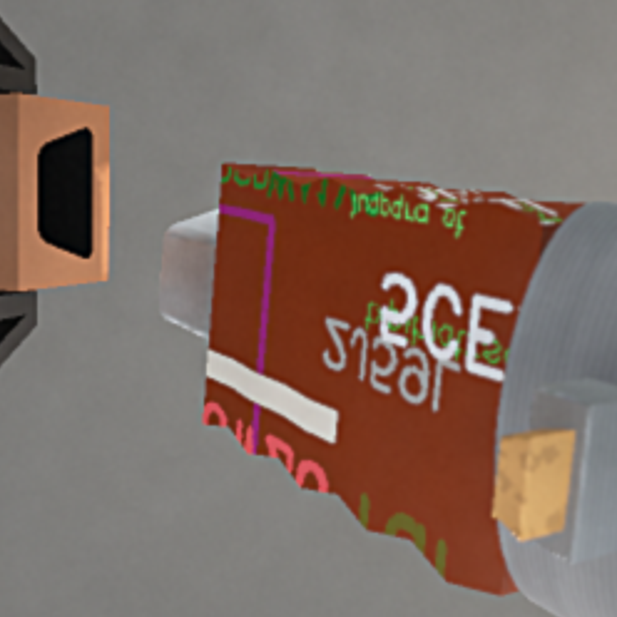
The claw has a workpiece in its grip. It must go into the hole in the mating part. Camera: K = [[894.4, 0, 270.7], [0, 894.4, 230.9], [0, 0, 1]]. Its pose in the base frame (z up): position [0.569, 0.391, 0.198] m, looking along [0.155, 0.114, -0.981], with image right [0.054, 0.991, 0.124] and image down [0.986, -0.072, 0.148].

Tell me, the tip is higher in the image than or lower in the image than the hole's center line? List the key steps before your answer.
Tip at [195, 271], hole at [66, 193]
Gap along the axis ≈ 13.8 mm
Pushed straight in, it lands at [83, 264]
Its miss has a component of 70.8 px toward the bottom of the picture
Scale that way ≈ 9.8 px/mm
Offset = 70.8 / 9.8 = 7.2 mm
Final answer: lower
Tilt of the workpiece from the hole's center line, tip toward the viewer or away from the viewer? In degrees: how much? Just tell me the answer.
28° away
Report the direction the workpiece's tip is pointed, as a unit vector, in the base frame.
[-0.03, -0.43, -0.90]
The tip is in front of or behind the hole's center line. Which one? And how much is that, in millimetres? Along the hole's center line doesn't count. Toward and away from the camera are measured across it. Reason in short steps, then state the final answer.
Tip at [195, 271], hole at [66, 193]
Gap along the axis ≈ 13.8 mm
Pushed straight in, it lands at [83, 264]
Its miss has a component of 19.0 px away from the viewer
Scale that way ≈ 6.55 px/mm
Offset = 19.0 / 6.55 = 2.9 mm
Final answer: 2.9 mm behind
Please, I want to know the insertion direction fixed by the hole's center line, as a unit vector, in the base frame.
[0.00, -0.82, -0.58]
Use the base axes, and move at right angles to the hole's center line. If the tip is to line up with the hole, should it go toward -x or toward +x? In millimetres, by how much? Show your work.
Move toward the bottom of the picture ≈ -7.2 mm, along [0.98, -0.11, 0.15]
Move away from the viewer ≈ -2.9 mm, along [0.18, 0.57, -0.80]
x: -7.2 × 0.98 + -2.9 × 0.18 = -7.6 mm
Final answer: 7.6 mm -x
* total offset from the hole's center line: 7.8 mm
